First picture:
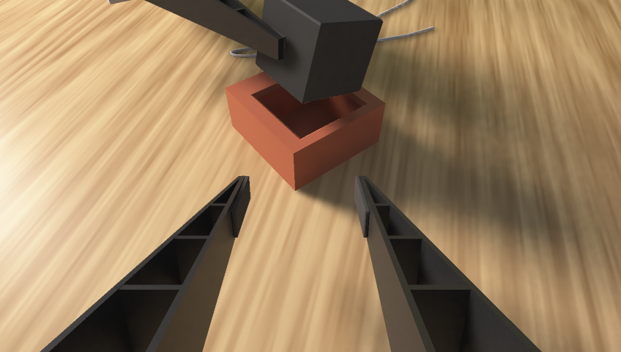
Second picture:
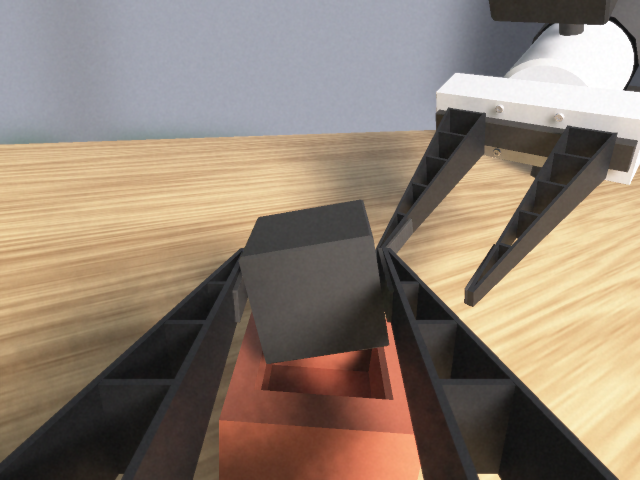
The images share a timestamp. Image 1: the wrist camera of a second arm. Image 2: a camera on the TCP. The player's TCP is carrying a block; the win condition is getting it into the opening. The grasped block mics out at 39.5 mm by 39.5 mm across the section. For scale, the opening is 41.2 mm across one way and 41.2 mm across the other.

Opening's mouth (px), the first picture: (308, 99)
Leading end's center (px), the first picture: (307, 78)
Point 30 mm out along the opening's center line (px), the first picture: (308, 49)
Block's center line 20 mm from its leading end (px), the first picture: (316, 41)
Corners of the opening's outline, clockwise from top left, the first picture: (255, 95), (314, 68), (362, 103), (300, 135)
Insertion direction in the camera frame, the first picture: [0.00, 0.66, 0.75]
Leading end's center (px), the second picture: (327, 324)
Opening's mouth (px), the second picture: (324, 353)
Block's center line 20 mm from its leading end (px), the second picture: (317, 273)
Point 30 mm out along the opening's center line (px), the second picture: (332, 280)
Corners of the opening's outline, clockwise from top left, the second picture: (274, 319), (375, 327), (386, 395), (261, 385)
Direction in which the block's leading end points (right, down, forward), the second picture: [0.18, 0.92, 0.36]
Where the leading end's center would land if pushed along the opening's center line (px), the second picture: (324, 354)
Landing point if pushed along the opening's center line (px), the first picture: (307, 98)
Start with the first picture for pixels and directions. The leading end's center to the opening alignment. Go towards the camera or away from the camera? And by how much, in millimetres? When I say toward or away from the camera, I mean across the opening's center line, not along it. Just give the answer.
0.5 mm towards
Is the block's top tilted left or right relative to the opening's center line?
Right
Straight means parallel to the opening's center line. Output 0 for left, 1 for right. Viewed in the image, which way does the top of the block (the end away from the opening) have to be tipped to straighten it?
0
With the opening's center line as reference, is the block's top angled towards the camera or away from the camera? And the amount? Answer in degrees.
9° away
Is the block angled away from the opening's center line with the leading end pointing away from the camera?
No
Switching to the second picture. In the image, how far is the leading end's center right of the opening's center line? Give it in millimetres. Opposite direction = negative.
-0.1
